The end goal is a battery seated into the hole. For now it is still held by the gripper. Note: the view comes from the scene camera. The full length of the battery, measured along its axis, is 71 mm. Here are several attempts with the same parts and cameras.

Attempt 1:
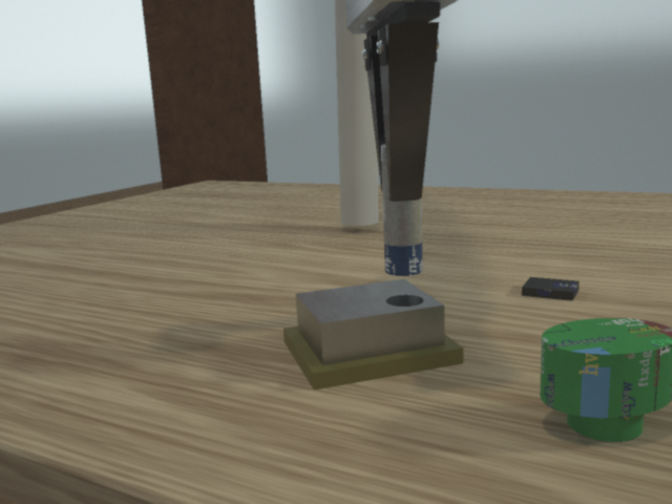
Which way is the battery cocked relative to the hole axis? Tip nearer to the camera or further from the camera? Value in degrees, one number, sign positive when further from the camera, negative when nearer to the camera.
0
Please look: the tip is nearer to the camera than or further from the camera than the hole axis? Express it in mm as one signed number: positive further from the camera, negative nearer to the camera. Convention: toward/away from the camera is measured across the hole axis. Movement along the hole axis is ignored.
0.0
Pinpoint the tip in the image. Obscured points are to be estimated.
(403, 271)
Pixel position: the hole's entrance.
(404, 300)
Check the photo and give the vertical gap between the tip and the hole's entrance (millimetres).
17.0 mm

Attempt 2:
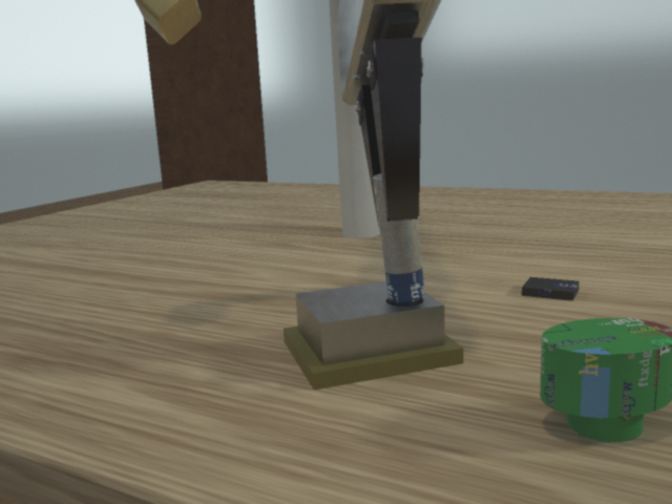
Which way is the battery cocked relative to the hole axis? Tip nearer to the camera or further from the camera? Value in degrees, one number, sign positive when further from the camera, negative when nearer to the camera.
2
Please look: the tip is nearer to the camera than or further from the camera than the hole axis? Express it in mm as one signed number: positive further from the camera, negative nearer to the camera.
4.3
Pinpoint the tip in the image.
(406, 296)
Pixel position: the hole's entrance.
(404, 300)
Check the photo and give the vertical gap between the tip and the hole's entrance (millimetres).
1.0 mm

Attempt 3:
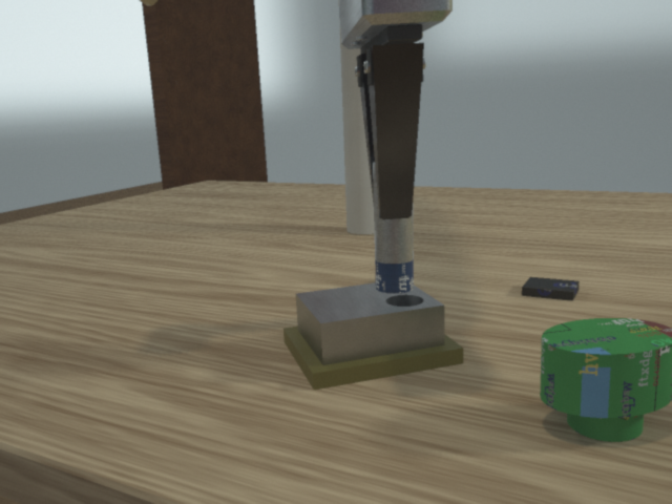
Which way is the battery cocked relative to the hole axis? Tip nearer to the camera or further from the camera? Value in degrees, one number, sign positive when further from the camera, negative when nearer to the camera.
0
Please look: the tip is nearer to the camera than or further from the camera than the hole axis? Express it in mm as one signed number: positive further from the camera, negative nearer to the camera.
-3.2
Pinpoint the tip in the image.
(394, 288)
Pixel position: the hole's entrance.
(404, 300)
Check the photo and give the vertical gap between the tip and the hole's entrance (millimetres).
8.2 mm

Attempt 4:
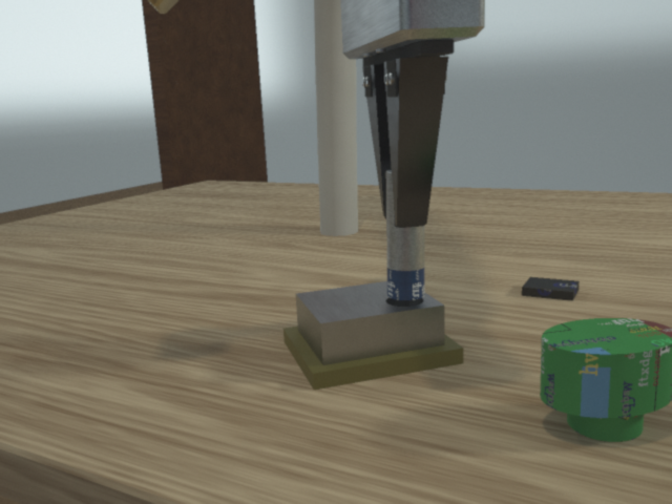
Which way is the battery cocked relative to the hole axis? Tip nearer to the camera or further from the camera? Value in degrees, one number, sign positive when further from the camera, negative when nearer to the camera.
-1
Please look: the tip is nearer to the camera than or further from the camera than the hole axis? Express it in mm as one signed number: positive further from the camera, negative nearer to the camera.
2.0
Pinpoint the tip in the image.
(405, 295)
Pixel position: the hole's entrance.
(404, 300)
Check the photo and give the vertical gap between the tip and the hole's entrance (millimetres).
2.4 mm

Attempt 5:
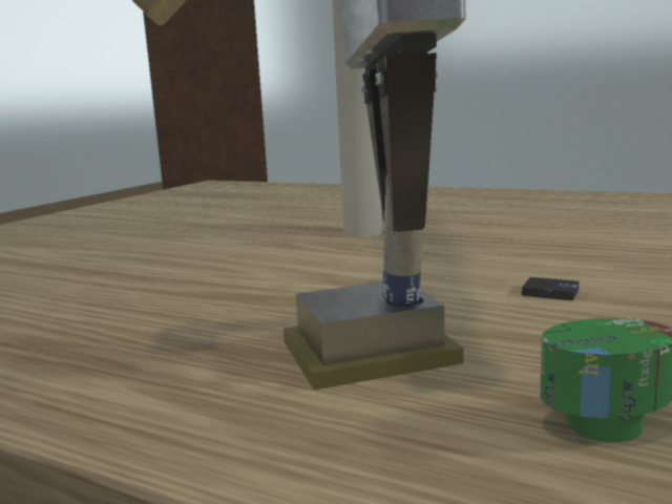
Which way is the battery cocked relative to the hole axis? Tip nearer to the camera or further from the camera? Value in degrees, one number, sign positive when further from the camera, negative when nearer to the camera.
7
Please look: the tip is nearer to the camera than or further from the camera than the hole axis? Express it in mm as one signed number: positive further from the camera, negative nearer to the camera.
3.3
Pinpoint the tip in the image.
(400, 296)
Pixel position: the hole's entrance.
(404, 300)
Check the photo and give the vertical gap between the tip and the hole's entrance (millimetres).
1.4 mm

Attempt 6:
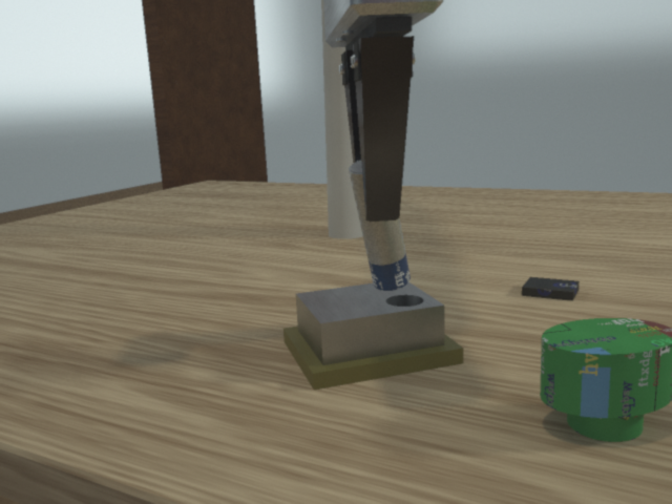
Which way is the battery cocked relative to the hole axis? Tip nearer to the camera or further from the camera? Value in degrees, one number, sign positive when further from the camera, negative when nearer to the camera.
15
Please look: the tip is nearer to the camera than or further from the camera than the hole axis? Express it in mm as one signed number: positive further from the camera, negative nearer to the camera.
-0.8
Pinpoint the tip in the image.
(391, 281)
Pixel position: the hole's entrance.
(404, 300)
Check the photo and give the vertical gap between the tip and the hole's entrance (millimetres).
11.9 mm

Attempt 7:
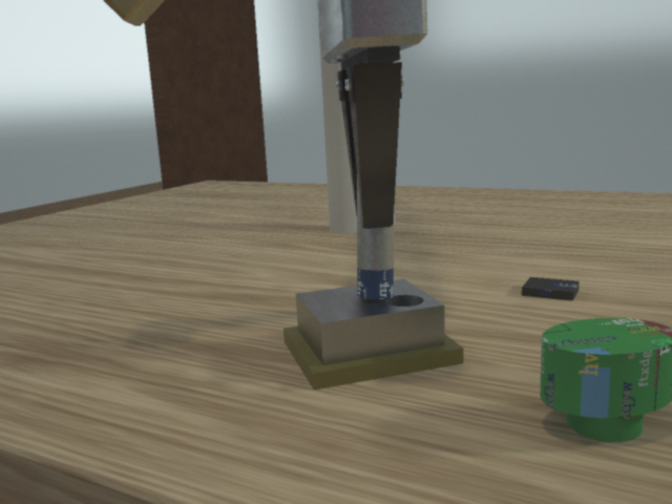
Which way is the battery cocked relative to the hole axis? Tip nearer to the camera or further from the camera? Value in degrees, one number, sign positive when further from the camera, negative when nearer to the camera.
-4
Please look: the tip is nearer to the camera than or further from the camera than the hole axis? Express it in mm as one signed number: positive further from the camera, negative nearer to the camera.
6.8
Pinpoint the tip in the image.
(375, 295)
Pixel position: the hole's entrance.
(404, 300)
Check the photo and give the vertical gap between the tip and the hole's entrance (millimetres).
1.1 mm

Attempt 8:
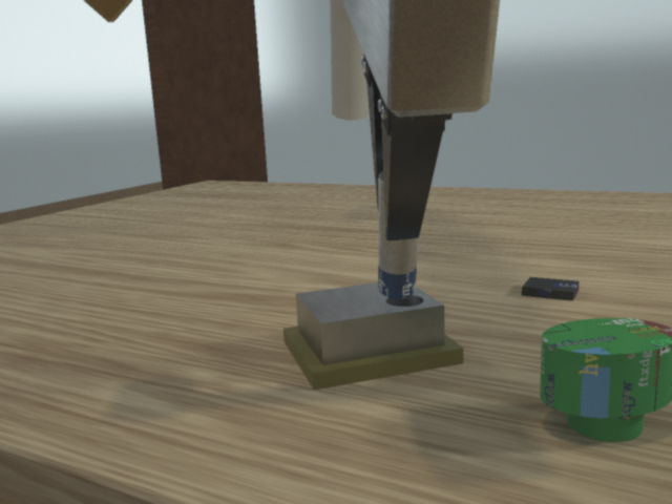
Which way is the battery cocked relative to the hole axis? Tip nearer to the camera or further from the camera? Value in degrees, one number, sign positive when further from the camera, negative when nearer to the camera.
21
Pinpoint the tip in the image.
(396, 287)
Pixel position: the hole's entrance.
(404, 300)
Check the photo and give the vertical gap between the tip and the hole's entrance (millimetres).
7.8 mm
